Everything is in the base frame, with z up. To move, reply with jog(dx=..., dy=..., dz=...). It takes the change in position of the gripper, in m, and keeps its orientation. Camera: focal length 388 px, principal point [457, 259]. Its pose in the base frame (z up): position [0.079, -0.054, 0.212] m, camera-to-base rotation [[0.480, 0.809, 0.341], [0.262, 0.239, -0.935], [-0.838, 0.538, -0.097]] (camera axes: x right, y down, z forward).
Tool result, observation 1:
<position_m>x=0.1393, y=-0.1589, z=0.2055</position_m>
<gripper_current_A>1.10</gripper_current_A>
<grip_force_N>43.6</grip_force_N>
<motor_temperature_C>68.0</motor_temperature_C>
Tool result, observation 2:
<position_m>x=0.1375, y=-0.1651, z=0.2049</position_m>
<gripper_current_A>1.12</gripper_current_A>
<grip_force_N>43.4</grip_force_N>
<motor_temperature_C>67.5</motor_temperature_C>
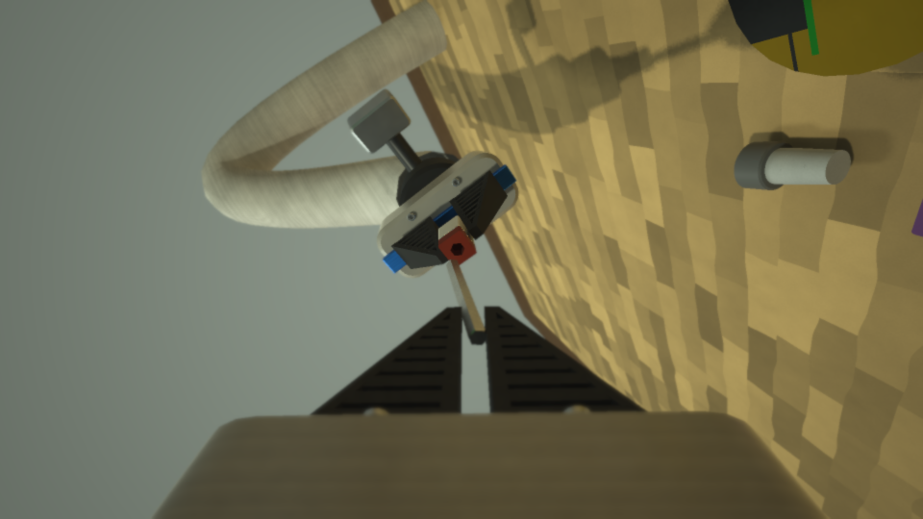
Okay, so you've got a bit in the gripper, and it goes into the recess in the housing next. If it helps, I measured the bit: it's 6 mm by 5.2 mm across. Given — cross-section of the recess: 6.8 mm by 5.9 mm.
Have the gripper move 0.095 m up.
jog(dx=0.0000, dy=0.0000, dz=0.0950)

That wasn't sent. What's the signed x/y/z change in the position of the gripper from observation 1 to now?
x=-0.0018, y=-0.0062, z=-0.0006

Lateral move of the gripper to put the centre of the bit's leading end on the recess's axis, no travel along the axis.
jog(dx=-0.0020, dy=0.0010, dz=-0.0038)

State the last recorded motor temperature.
67.5 C
